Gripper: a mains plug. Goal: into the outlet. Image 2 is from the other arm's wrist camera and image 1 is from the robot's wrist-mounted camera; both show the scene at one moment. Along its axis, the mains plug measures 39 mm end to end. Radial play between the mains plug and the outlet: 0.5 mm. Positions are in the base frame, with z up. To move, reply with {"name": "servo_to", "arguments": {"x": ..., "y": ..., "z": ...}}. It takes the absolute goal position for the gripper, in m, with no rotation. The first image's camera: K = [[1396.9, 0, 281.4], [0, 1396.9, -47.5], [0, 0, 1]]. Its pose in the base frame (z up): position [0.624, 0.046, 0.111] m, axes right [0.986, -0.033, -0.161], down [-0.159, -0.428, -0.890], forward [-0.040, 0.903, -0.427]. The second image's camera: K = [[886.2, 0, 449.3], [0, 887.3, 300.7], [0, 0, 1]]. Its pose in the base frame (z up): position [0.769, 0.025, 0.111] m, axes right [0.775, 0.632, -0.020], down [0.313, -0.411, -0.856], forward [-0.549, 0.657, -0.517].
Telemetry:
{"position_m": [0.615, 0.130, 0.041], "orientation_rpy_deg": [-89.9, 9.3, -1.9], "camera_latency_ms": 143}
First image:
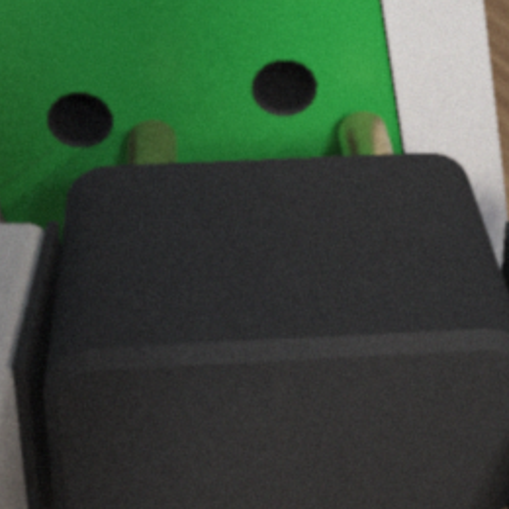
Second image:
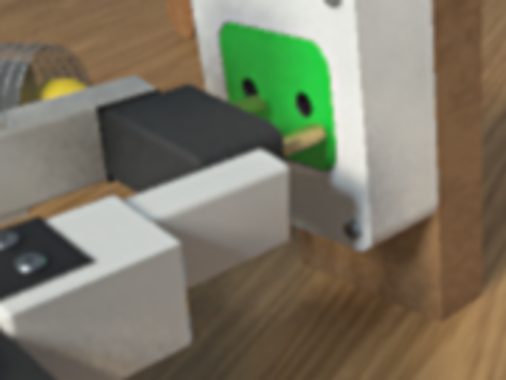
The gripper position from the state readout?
[0.615, 0.130, 0.041]

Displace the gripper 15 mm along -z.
{"name": "servo_to", "arguments": {"x": 0.615, "y": 0.130, "z": 0.026}}

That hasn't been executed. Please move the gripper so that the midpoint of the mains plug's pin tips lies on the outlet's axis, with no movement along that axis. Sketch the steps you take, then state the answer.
Now at [0.615, 0.130, 0.041]
Move by [-0.006, 0.000, 0.003]
x: 0.615 - 0.006 = 0.609
y: 0.130 + 0.000 = 0.130
z: 0.041 + 0.003 = 0.044
So: {"name": "servo_to", "arguments": {"x": 0.609, "y": 0.130, "z": 0.044}}

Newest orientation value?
[-89.9, 9.3, -1.9]
